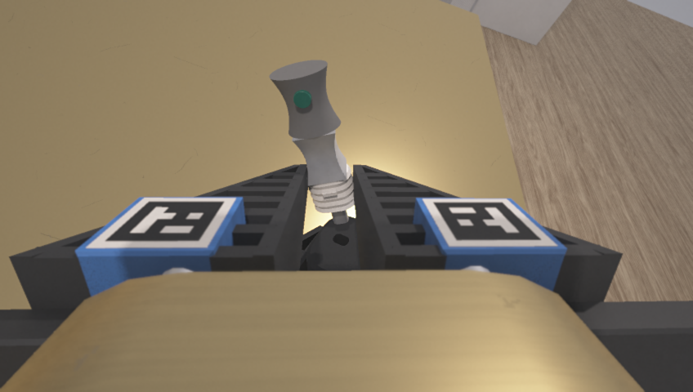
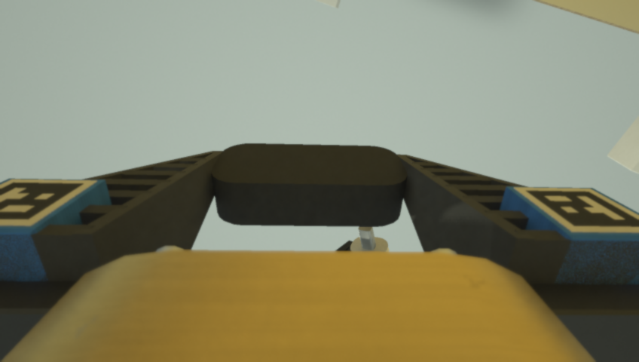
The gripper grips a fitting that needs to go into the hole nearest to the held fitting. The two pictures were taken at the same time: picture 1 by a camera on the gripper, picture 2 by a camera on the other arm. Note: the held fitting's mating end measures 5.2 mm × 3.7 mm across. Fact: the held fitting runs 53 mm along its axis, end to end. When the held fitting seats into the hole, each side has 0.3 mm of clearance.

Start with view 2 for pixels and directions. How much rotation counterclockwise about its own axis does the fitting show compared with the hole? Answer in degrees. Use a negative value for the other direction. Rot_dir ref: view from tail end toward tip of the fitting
29
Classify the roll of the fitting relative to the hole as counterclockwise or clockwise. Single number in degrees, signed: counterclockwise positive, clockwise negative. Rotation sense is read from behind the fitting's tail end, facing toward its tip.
29
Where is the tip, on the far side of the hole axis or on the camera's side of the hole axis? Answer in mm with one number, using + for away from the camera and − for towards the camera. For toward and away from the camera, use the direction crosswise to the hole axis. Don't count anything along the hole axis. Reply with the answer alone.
0.0
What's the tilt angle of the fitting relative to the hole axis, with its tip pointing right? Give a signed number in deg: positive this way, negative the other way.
-14
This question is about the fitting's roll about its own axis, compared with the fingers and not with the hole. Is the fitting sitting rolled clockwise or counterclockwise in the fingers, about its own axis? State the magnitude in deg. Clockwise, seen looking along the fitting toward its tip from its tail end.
Clockwise, 1°
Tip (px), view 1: (341, 220)
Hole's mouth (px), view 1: (340, 239)
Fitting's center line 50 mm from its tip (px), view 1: (301, 82)
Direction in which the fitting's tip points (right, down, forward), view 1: [0.19, 0.76, 0.62]
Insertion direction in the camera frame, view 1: [-0.04, 0.70, 0.71]
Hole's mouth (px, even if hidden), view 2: (367, 202)
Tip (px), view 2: (365, 227)
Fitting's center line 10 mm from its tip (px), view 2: (369, 247)
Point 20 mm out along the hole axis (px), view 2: (362, 246)
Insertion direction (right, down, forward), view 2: [0.03, -0.88, -0.48]
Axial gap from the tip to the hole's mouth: 11.0 mm
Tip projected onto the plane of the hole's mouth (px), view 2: (368, 202)
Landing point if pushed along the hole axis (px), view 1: (340, 239)
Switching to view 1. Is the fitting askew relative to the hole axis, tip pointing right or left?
Right
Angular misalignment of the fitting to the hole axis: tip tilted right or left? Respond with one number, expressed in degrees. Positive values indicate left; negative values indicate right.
-13
